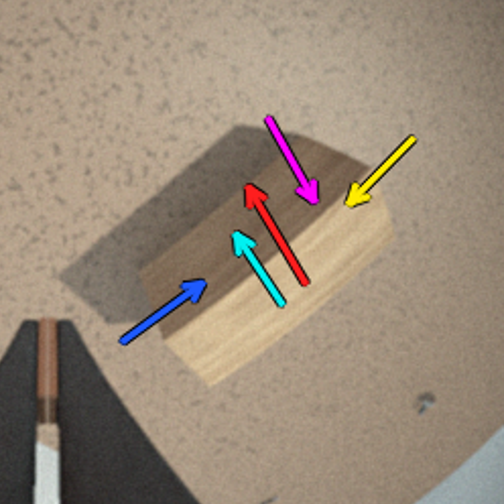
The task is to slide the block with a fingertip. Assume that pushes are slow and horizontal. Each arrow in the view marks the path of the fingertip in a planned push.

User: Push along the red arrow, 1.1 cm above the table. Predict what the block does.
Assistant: It slides, and turns counterclockwise by about 45° (seen from above).

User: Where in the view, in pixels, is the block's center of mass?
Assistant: (266, 256)

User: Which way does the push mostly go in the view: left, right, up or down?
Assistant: up

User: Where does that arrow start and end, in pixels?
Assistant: From (305, 282) to (248, 187)
